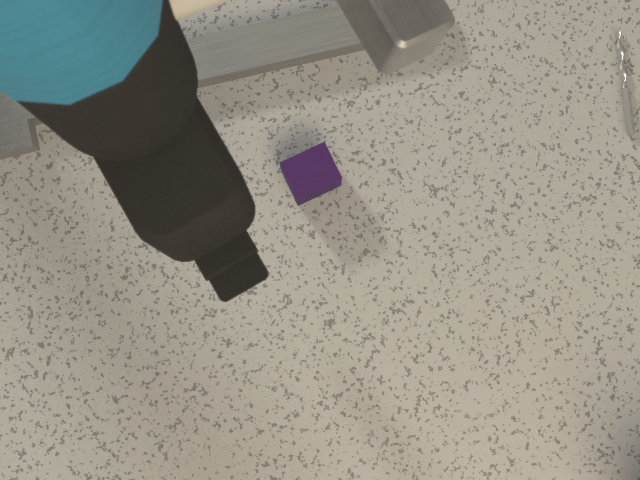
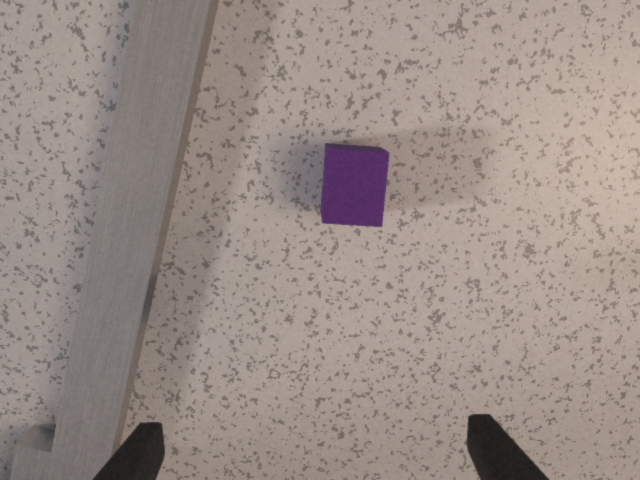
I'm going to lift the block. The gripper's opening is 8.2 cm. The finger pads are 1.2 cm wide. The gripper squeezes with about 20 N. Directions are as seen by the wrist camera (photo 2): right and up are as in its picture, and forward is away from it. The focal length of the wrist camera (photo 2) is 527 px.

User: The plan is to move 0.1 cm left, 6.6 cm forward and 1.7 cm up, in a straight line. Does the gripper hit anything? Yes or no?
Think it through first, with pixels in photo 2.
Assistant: Path of the gripper's tip: (316, 434) to (314, 329)
Height above the table: 8.9 cm to 2.0 cm
Nothing is in the way.
Answer: No

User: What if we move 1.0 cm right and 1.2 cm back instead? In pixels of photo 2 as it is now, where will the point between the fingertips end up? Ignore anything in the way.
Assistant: (356, 451)

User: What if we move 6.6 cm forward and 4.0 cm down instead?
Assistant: (317, 473)
